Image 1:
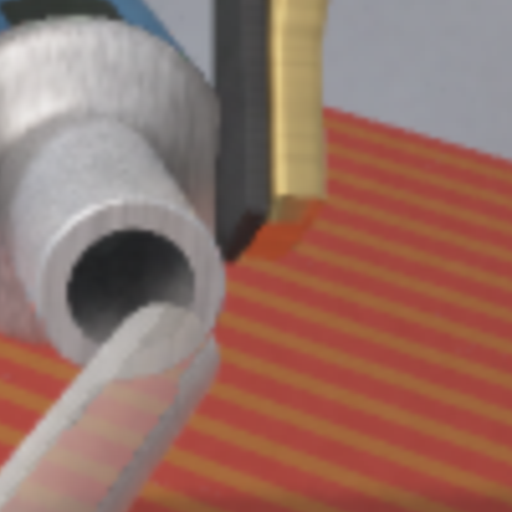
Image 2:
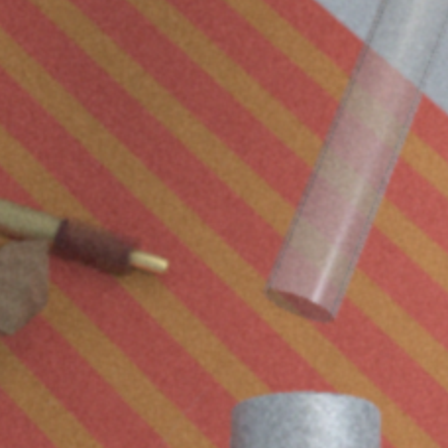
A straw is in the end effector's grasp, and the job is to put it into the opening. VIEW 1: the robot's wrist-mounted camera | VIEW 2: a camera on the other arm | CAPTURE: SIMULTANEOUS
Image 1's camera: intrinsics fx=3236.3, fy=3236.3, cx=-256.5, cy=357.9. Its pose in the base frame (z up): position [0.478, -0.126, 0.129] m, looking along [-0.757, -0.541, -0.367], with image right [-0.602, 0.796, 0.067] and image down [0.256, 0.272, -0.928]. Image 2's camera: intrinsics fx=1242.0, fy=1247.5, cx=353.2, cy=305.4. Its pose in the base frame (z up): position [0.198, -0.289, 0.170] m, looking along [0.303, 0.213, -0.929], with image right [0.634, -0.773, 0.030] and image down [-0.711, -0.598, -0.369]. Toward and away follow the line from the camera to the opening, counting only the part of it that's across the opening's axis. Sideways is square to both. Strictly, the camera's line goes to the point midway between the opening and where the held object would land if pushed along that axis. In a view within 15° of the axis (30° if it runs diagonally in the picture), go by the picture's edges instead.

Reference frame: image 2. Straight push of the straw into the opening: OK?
No. Swing the straw's rear end 20.6° left and 2.6° away from the camera, pivoting on its tip. Move the straw 1 mm right and 2 mm toward the camera. Then slide it straight in.
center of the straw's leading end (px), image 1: (165, 357)
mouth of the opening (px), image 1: (130, 290)
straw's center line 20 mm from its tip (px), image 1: (121, 416)
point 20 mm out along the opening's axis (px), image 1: (168, 359)
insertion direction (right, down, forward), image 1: [-0.05, -0.32, 0.95]
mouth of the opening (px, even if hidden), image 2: (305, 409)
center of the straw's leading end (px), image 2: (298, 305)
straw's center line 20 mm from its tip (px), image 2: (354, 165)
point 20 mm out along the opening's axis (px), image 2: (306, 251)
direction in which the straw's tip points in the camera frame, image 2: [-0.35, 0.90, -0.27]
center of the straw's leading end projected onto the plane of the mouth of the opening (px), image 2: (297, 413)
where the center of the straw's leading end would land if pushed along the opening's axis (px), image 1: (139, 310)
